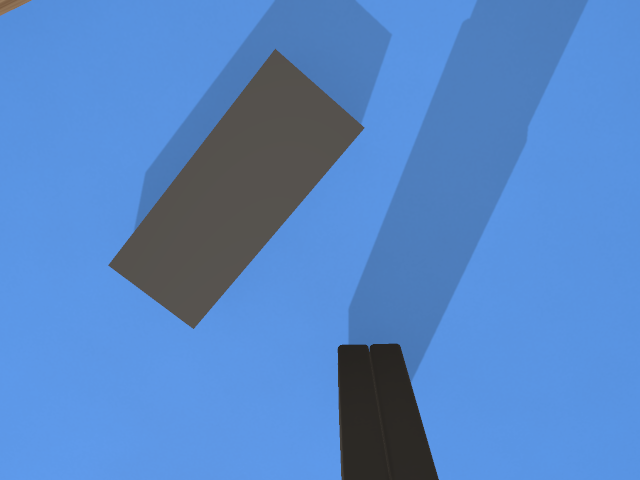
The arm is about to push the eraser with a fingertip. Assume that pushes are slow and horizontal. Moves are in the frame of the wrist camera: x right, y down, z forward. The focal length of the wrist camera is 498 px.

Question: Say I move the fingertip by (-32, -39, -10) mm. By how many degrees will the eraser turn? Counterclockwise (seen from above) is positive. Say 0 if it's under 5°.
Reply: -29
